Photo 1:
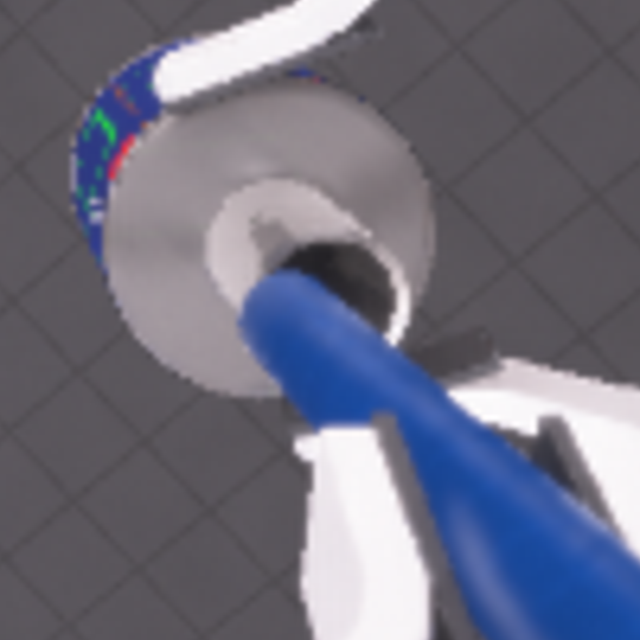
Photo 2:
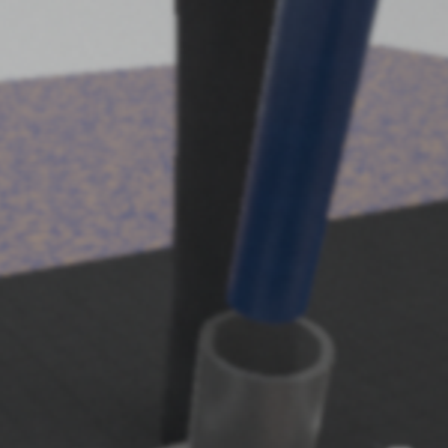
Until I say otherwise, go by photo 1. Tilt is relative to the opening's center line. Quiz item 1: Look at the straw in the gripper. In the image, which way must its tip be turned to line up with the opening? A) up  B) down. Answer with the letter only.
A
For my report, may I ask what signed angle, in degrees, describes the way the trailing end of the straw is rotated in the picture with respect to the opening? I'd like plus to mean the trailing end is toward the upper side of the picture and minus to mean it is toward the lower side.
+2°
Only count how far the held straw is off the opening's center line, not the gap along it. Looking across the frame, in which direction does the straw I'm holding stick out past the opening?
To the left.
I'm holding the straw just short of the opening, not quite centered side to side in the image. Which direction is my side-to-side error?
Leftward.
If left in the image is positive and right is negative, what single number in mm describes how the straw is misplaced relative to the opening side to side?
+5.1 mm
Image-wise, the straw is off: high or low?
Low
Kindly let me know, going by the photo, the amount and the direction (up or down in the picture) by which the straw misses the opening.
Down, 0.9 mm
